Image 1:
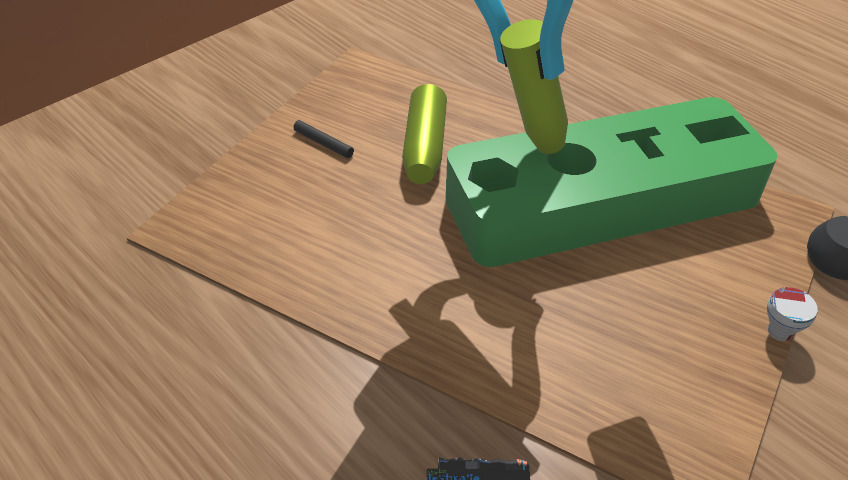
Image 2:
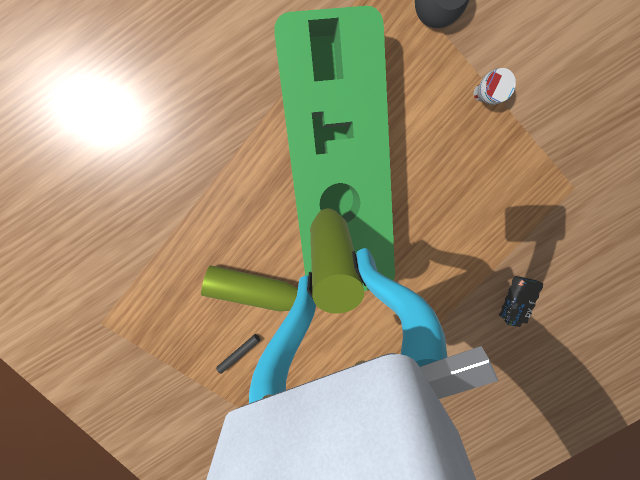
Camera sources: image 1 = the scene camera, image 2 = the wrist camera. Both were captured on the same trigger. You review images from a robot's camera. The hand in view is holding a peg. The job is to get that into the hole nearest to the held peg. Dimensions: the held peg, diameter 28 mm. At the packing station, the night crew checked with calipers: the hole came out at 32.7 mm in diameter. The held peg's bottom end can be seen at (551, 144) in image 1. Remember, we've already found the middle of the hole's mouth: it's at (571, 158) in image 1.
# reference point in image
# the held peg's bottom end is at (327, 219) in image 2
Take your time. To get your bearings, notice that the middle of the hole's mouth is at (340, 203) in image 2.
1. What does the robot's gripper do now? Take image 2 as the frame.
Tilt the peg's tail end 2° right and 17° toward the top of the picture, pivoting on its tip. Move the peg 10.6 mm right and 11.1 mm toward the top of the picture. Then slide it straight in.
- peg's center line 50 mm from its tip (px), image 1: (536, 84)
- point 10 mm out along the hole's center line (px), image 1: (573, 146)
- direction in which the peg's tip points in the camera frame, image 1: [0.29, 0.66, 0.70]
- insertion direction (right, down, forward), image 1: [-0.01, 0.70, 0.71]
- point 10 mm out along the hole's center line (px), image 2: (342, 205)
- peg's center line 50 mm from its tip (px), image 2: (332, 255)
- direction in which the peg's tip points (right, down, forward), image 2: [-0.05, -0.53, 0.85]
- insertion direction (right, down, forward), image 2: [-0.09, -0.25, 0.96]
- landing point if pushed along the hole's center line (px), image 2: (326, 217)
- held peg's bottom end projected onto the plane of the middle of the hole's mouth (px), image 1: (550, 150)
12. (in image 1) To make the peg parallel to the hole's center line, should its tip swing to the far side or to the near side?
near side
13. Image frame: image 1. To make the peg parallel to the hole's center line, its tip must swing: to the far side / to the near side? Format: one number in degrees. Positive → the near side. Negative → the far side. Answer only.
5
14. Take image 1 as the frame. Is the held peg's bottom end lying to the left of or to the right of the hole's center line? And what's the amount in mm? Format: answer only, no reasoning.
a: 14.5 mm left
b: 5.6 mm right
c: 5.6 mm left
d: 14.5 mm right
a
